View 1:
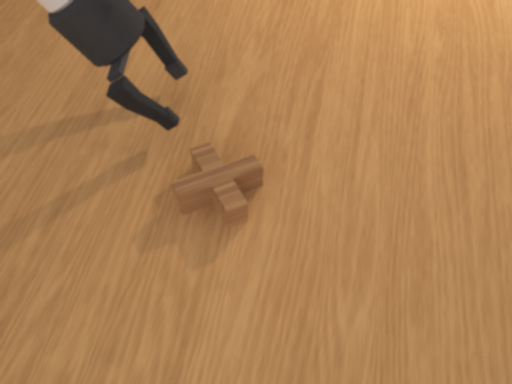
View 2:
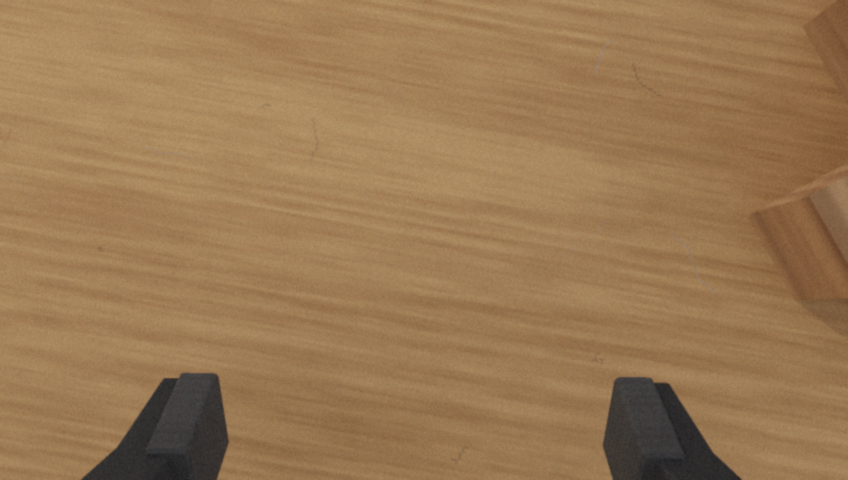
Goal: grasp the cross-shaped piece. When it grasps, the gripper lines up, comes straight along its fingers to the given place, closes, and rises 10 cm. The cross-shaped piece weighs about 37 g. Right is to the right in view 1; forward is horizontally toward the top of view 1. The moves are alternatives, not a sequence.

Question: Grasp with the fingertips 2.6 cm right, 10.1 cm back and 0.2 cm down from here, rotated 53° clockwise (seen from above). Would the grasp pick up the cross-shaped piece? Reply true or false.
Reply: true

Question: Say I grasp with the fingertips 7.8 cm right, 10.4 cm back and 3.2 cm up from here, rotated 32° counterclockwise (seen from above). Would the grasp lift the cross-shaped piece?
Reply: No.

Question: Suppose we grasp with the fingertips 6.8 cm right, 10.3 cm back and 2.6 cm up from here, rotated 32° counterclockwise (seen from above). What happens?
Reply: The fingers miss it, and close on air.

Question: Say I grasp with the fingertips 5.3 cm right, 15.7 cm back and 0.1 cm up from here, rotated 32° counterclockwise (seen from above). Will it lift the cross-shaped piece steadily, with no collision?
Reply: No.

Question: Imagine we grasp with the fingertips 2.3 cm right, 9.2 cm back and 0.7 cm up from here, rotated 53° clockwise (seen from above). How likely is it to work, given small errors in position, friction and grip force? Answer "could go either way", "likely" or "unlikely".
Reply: could go either way

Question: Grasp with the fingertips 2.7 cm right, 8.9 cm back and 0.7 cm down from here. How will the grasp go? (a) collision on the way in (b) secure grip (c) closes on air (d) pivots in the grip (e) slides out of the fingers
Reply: a

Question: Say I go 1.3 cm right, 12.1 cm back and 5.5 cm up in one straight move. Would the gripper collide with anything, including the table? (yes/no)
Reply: no

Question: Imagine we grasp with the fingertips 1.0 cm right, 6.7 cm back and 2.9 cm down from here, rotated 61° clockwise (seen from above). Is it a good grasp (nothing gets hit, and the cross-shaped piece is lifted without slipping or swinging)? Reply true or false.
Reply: false
